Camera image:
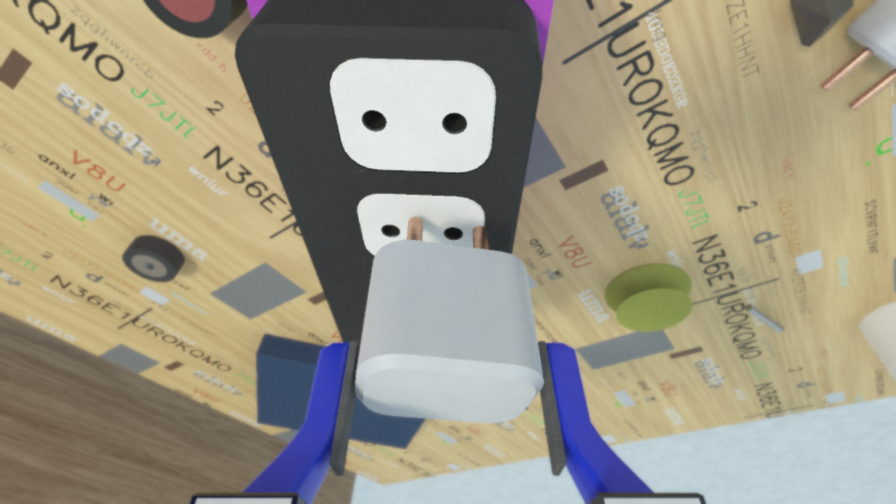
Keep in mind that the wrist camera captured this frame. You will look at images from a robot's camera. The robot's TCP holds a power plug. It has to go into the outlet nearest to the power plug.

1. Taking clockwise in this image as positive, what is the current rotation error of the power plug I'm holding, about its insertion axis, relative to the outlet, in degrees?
+11°

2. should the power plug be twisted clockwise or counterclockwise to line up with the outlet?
counterclockwise

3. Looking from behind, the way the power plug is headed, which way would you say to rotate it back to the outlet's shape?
Counterclockwise.

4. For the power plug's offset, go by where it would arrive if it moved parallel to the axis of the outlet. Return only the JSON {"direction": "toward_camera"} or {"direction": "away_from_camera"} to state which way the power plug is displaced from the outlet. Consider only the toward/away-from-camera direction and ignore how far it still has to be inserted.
{"direction": "toward_camera"}

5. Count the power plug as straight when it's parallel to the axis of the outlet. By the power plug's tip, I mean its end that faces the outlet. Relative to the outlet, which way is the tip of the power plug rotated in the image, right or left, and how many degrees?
Left, 3 degrees

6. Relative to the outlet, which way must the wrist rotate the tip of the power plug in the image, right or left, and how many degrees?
Right, 3 degrees

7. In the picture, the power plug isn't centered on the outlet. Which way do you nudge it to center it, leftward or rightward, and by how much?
Leftward, 7.5 mm

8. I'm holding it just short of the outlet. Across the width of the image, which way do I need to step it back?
To the left.

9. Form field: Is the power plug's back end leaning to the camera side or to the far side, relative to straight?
The back end leans 3° to the camera side.

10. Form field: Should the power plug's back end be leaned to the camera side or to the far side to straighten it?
The back end should be leaned 3° to the far side.

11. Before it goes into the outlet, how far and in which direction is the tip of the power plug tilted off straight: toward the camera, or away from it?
3° away from the camera

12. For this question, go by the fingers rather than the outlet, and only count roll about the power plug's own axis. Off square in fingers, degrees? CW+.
+11°
